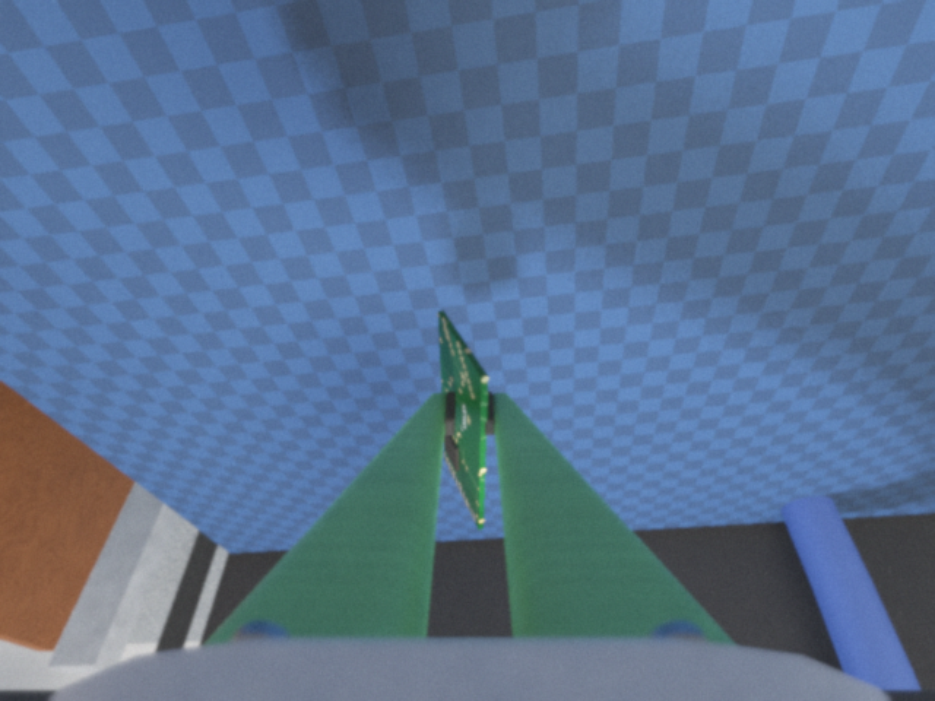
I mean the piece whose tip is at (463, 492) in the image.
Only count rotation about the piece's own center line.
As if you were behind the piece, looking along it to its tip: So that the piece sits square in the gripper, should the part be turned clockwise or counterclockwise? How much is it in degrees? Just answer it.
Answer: 23 deg clockwise
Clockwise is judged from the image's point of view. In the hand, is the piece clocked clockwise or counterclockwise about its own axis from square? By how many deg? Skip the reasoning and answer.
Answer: 23 deg counterclockwise
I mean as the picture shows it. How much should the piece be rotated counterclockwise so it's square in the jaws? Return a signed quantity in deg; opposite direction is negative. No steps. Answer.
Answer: -23
